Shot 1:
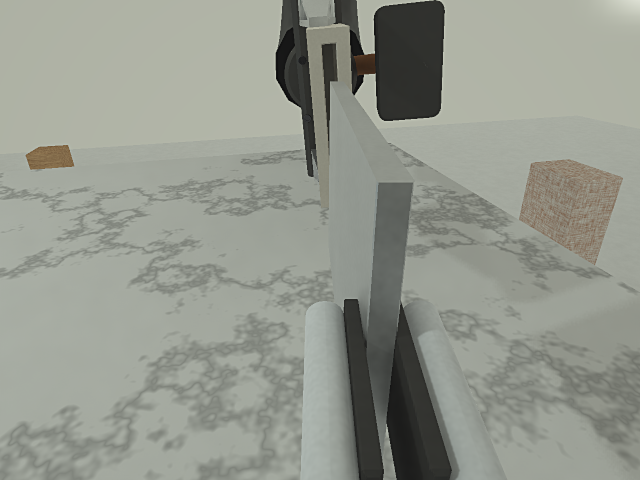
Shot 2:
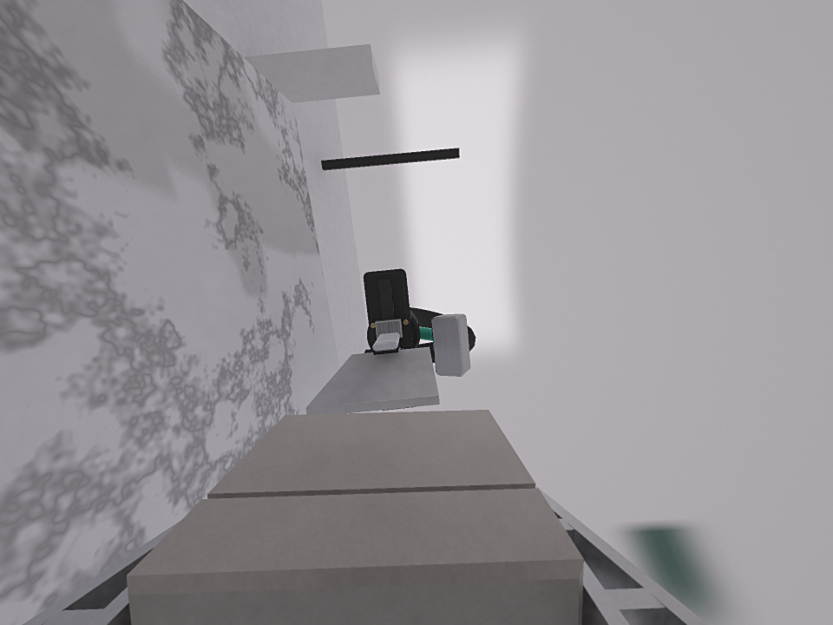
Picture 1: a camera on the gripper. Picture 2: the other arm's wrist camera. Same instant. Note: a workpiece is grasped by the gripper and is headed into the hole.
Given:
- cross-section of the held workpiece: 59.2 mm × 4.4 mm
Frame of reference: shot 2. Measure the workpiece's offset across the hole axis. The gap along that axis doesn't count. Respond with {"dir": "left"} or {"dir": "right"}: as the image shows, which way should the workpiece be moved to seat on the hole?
{"dir": "right"}

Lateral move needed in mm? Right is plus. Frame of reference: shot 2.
8 mm

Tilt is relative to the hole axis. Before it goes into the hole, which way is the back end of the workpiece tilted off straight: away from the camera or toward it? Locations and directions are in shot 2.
The back end is tilted 1.6° toward the camera.

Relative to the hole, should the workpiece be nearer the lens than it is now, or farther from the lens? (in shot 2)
Nearer

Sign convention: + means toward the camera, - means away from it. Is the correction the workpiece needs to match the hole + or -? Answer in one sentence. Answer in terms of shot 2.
The correction is +.

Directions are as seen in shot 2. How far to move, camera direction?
3 mm toward the camera.
